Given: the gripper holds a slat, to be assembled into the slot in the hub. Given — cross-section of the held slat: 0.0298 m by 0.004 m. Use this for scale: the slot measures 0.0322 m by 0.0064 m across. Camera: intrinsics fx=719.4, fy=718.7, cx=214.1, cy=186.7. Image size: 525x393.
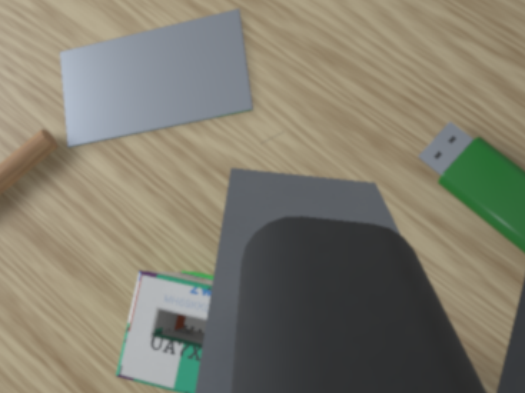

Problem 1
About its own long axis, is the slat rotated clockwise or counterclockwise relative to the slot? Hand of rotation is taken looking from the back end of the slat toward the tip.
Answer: counterclockwise
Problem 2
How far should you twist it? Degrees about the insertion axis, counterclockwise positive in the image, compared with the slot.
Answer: -4
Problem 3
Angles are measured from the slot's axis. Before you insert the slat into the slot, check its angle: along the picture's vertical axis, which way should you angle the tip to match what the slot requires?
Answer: Down
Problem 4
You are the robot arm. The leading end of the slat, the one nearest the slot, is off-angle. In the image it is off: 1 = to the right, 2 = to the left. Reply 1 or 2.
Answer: 2
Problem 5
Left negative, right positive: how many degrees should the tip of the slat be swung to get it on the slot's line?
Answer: 5°
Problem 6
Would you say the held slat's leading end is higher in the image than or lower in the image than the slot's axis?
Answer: higher
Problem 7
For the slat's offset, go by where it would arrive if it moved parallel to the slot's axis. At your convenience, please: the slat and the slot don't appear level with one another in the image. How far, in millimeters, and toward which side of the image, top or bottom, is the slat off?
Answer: Toward the top, 32.8 mm
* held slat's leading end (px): (301, 184)
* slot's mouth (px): (223, 339)
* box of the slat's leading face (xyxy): [229, 167, 375, 200]
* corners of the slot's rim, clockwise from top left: (158, 309), (296, 342), (291, 370), (152, 336)
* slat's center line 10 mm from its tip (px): (304, 199)
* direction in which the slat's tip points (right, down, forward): [0.07, -0.30, 0.95]
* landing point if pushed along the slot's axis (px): (305, 191)
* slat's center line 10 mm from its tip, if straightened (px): (298, 177)
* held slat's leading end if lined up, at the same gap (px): (212, 344)
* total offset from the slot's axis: 37.8 mm
